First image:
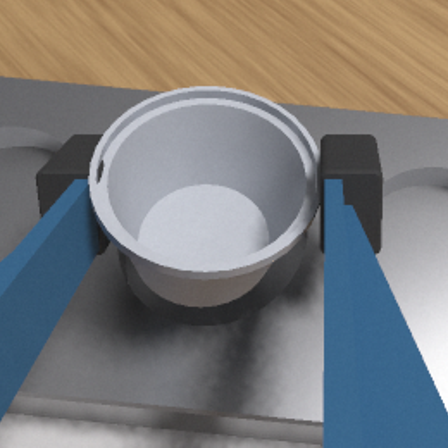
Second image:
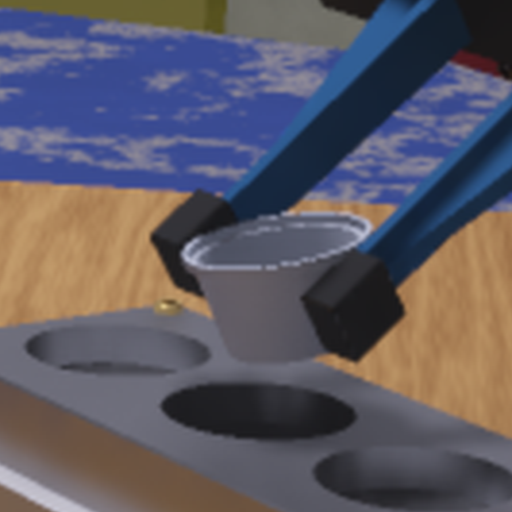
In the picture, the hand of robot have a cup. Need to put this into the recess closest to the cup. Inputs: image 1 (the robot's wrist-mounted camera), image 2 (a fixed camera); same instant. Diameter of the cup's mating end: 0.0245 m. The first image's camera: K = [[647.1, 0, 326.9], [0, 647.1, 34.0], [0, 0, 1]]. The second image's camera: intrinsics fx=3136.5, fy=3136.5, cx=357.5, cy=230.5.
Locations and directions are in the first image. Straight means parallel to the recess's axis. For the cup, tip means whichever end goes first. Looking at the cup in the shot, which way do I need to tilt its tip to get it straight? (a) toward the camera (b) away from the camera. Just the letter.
b
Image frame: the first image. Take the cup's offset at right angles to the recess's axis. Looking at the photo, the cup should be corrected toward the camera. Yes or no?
No
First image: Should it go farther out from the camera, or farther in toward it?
Farther out from the camera, 7.5 mm.
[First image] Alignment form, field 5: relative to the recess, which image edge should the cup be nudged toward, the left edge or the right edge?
Right edge
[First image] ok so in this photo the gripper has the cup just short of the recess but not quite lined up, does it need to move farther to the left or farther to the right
farther to the right
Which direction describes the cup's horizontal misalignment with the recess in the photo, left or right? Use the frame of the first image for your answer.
Left
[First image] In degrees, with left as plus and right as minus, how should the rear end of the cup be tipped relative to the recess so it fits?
+9°
